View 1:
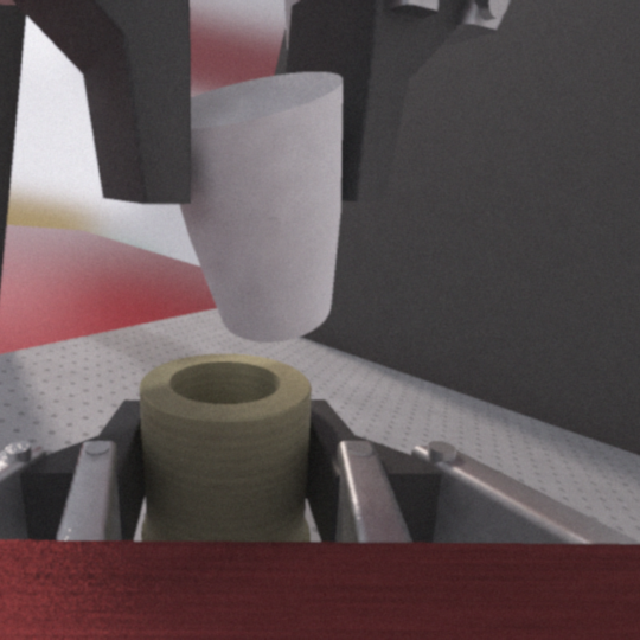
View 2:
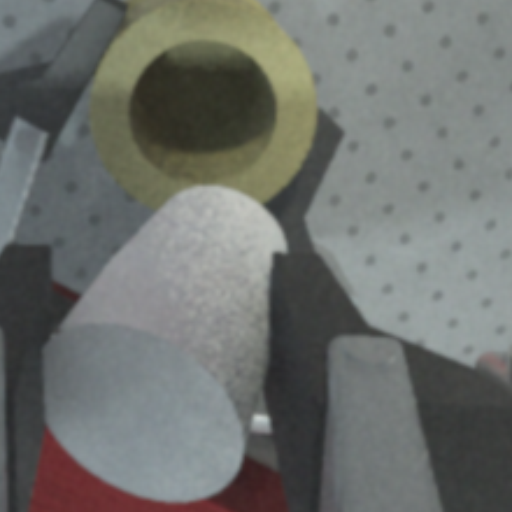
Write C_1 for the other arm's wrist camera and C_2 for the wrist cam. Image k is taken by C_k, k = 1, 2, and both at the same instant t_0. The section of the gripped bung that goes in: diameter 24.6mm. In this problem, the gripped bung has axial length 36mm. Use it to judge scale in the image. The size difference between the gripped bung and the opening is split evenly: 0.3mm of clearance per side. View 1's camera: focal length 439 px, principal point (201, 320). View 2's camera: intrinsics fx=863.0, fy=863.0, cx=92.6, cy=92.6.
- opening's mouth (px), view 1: (224, 380)
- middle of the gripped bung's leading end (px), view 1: (274, 306)
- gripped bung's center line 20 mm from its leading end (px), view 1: (260, 206)
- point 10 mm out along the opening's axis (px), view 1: (224, 338)
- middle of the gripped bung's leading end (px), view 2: (220, 244)
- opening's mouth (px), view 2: (202, 113)
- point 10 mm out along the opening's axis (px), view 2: (206, 126)
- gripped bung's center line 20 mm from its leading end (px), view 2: (177, 327)
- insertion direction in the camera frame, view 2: [0.07, -0.19, 0.98]
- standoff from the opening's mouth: 20 mm
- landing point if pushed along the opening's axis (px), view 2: (210, 202)
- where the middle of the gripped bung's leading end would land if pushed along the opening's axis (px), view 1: (271, 405)
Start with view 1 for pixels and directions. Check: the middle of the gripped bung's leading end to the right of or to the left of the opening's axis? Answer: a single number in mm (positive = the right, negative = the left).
10
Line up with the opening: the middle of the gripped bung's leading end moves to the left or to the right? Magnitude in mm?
left, 10 mm
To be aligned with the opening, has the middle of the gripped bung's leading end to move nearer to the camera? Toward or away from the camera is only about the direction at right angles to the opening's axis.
no
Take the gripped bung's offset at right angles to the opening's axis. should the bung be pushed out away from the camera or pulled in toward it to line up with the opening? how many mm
pushed out away from the camera, 12 mm
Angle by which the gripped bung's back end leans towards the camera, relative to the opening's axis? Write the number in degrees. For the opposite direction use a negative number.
22.9
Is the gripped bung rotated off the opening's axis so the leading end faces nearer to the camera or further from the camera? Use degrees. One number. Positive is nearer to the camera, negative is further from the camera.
-22.9
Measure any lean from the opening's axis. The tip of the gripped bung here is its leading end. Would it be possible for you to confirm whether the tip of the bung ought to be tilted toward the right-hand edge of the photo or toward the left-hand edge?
It ought to be tilted toward the left-hand edge.
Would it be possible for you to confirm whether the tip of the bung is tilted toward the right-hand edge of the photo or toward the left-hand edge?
It is tilted toward the right-hand edge.
